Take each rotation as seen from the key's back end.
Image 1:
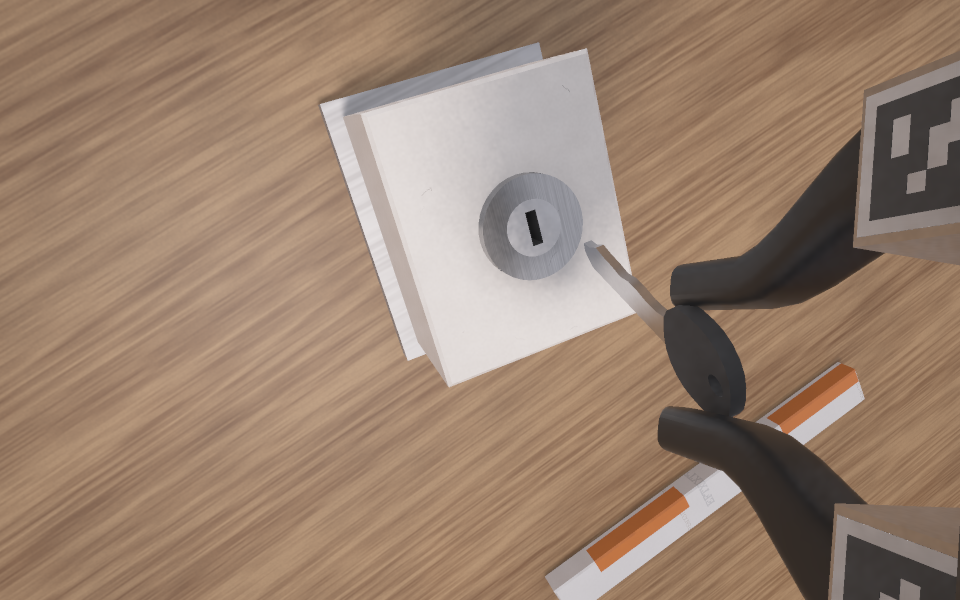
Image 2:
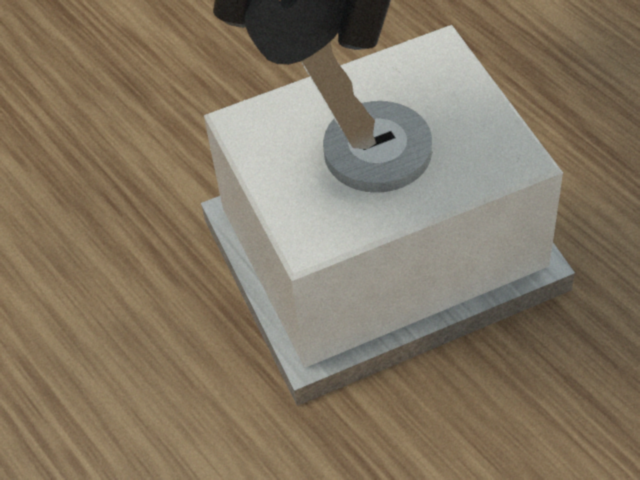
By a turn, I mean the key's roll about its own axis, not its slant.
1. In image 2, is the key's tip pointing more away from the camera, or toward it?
Away
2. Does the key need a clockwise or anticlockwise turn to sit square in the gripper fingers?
Clockwise
